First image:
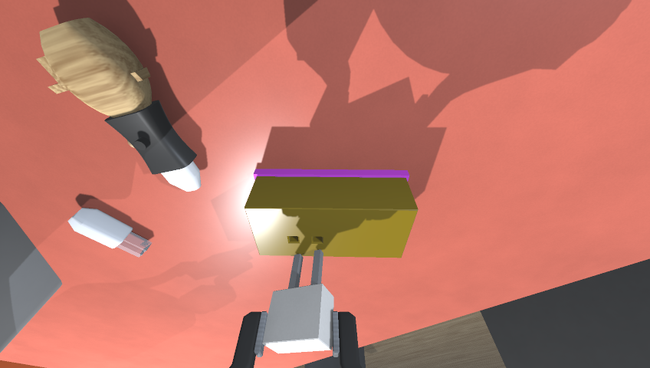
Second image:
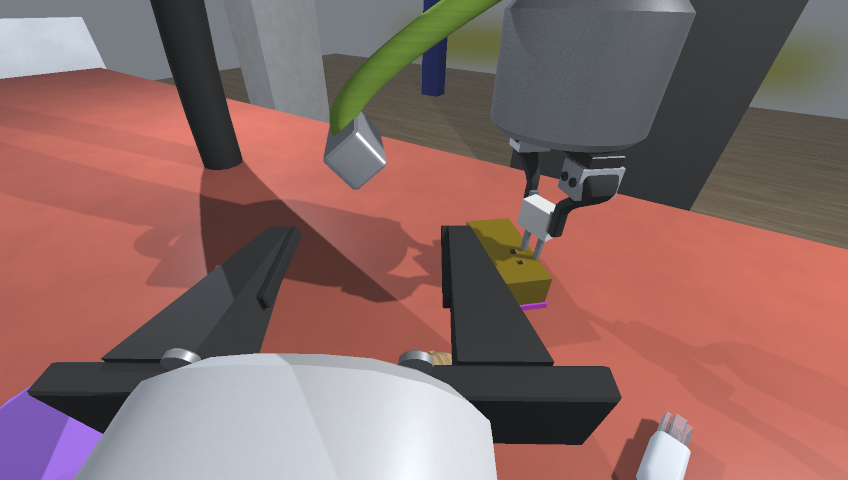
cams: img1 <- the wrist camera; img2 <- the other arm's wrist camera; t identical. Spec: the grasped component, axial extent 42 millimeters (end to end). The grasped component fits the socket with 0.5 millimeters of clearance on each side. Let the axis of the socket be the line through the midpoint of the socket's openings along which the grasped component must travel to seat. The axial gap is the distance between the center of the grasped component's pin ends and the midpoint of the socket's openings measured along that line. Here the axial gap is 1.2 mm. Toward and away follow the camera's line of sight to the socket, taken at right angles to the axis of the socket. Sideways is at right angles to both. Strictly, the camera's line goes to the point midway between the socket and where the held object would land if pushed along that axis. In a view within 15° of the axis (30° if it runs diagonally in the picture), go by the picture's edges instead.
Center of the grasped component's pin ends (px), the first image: (308, 254)
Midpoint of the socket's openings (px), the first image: (305, 240)
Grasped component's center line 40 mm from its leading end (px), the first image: (297, 341)
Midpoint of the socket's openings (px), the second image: (516, 256)
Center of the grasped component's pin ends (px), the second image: (529, 252)
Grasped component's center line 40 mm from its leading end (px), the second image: (543, 206)
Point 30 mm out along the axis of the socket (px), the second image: (525, 221)
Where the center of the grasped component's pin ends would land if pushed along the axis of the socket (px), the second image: (529, 254)
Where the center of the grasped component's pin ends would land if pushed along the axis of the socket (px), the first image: (308, 252)
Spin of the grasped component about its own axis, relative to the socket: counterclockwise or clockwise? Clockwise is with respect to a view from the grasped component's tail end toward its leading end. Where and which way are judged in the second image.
Counterclockwise
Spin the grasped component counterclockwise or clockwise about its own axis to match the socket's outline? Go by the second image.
Clockwise
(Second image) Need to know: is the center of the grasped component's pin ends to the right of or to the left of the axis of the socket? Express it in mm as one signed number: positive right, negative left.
+8.2
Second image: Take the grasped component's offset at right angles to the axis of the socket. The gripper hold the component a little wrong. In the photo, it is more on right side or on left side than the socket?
Right side
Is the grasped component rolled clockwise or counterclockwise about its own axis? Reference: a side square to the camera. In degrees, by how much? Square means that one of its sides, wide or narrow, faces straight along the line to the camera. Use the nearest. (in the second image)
Clockwise, 32.5 deg
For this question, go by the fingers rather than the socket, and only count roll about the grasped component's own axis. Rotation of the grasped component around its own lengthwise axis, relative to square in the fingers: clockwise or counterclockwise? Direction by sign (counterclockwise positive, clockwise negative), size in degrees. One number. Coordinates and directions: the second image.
+24.1
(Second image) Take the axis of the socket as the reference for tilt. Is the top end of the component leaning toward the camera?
Yes
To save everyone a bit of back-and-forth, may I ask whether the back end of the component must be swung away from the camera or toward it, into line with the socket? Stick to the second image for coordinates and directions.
Away
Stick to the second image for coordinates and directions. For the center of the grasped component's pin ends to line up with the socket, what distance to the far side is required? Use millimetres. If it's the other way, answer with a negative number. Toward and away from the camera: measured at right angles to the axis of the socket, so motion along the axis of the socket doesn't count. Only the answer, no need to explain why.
-6.6
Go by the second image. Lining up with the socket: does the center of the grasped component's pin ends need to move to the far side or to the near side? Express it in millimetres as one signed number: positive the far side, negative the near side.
-6.6
